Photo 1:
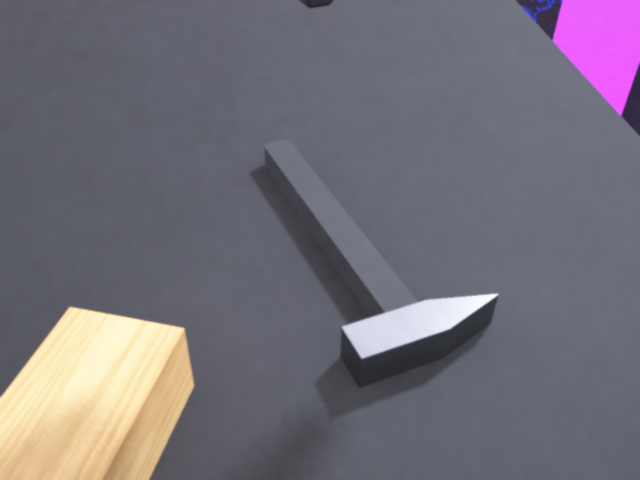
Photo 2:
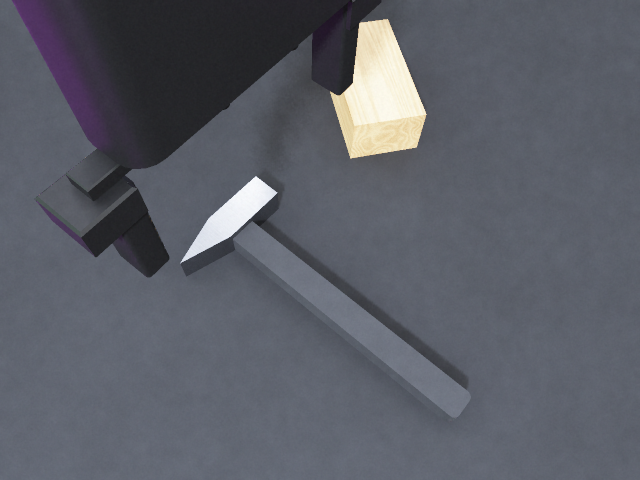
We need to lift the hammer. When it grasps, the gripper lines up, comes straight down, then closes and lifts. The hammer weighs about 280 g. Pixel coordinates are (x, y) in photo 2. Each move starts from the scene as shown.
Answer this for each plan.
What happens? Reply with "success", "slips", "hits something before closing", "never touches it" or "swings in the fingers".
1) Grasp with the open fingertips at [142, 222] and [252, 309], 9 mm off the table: success
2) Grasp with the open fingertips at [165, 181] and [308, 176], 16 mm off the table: slips
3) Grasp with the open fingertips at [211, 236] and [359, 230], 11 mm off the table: hits something before closing
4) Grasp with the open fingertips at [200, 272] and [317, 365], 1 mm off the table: hits something before closing
